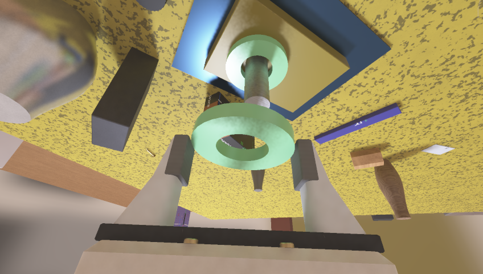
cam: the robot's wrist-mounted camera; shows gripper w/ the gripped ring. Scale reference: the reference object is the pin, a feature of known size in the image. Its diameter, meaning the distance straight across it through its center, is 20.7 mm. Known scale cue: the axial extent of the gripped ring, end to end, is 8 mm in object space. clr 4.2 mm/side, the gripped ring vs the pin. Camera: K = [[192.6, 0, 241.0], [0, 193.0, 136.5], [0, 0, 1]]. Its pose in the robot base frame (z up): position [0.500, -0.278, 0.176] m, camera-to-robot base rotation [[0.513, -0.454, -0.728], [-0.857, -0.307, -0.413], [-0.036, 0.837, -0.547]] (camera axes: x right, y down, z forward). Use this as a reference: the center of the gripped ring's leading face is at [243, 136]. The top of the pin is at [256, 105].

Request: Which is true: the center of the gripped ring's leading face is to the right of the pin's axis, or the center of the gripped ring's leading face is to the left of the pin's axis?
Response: Left

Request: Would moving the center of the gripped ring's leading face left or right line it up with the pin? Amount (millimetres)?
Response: 8.6 mm right

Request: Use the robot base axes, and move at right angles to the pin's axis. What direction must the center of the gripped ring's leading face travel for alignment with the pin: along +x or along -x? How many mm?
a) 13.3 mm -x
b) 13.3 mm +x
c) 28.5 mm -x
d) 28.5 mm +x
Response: a

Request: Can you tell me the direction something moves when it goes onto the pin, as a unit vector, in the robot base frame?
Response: [0.00, 0.00, -1.00]

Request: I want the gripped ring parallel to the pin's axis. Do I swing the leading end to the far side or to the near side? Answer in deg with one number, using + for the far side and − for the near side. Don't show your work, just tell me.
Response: 0

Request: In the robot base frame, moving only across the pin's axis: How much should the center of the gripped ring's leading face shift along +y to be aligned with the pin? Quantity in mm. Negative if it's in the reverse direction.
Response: -18.9

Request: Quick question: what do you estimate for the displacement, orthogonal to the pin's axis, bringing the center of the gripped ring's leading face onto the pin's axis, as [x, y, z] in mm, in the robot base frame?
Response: [-13.3, -18.9, 0.0]

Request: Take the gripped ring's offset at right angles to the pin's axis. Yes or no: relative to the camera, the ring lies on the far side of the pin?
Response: No

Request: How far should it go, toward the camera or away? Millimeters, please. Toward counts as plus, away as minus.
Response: -21.5 mm

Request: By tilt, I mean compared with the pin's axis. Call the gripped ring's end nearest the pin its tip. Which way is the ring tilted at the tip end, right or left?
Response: Right

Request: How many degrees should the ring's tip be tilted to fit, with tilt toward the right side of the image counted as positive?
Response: -3°
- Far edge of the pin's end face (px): [256, 114]
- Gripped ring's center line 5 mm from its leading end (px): [242, 143]
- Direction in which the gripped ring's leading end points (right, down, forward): [0.09, -0.83, 0.55]
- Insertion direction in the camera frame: [0.04, -0.84, 0.55]
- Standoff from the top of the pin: 43.3 mm
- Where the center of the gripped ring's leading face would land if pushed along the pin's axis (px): [245, 84]
